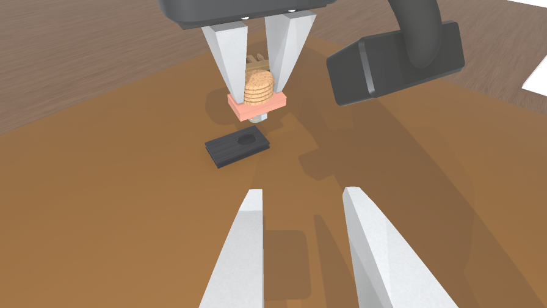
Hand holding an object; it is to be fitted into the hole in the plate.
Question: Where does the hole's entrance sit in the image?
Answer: [246, 139]
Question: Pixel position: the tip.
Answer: [257, 117]
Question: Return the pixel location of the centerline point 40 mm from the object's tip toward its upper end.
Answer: [256, 82]
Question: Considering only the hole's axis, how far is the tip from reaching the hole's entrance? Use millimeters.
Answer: 23.3 mm
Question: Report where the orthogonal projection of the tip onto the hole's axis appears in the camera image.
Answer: [245, 121]
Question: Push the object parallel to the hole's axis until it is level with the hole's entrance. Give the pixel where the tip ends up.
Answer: [257, 135]
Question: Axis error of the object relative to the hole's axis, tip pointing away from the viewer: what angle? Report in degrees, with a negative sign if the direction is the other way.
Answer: 7
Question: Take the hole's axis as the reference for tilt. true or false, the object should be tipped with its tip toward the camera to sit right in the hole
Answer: true
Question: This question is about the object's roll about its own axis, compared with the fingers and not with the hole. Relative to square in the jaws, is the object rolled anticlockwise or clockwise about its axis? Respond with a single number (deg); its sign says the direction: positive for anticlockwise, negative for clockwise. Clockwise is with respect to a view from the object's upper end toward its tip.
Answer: 0
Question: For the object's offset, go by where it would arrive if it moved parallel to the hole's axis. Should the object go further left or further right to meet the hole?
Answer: left
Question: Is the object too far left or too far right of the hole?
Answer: right
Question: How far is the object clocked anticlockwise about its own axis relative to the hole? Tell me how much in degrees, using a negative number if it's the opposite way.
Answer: -2
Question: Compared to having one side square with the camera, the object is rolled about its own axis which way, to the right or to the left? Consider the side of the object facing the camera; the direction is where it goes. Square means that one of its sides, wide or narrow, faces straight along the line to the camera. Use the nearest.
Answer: Right
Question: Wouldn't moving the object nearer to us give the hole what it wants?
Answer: Yes
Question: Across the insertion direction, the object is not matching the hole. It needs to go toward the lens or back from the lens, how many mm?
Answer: Toward the lens, 6.0 mm.
